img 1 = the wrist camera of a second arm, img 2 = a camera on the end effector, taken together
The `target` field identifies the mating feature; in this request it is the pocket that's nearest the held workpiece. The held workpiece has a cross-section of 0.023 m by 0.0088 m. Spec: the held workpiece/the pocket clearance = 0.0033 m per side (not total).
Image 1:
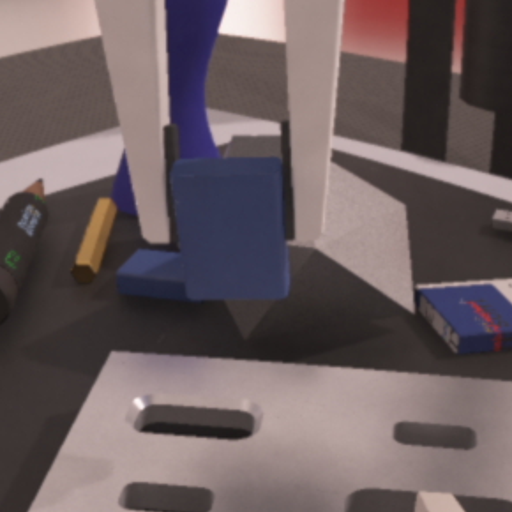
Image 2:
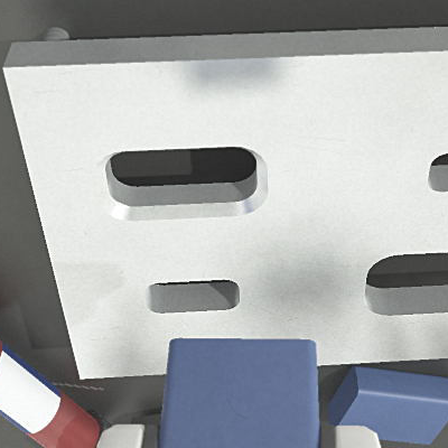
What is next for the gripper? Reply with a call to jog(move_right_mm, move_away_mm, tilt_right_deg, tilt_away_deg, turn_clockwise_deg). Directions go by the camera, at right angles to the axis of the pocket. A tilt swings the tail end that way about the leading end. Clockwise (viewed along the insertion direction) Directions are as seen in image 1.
jog(-10.6, 2.7, 5, 8, 0)
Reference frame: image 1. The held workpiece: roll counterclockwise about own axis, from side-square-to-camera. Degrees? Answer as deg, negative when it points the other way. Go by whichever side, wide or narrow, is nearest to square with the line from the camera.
-10.6
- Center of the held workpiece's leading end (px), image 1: (238, 288)
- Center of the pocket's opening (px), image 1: (194, 415)
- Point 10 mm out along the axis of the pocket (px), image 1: (193, 380)
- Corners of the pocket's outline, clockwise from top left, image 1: (142, 395), (257, 404), (249, 437), (129, 427)
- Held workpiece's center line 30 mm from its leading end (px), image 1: (225, 169)
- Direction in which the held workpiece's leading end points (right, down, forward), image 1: [0.12, 0.75, 0.65]
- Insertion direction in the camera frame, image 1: [0.02, 0.84, 0.55]
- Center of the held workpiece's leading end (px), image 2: (243, 351)
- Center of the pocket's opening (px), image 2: (182, 184)
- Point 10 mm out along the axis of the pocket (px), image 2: (180, 224)
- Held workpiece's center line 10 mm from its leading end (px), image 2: (240, 417)
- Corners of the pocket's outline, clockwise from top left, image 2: (100, 159), (257, 152), (258, 208), (110, 215)
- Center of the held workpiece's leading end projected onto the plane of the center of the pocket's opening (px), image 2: (237, 185)
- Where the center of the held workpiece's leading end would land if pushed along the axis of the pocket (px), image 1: (237, 421)
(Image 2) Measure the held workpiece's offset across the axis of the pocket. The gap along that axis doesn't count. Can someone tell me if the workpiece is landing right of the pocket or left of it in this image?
It's landing right of it.
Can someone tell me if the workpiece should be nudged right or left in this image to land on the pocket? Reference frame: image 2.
It should be nudged left.
